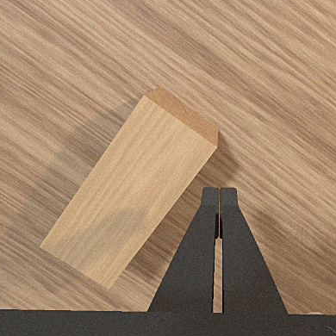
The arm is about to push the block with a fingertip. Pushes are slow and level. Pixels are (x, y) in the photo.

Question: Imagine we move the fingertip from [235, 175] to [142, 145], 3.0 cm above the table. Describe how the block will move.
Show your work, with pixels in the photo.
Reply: In the photo, it goes mostly left.
The center of mass is at [135, 182].
The push's line passes above the center of mass.
Pushing left, above the center of mass, turns it counterclockwise.
Answer: It slides, and turns counterclockwise by about 35° (seen from above).
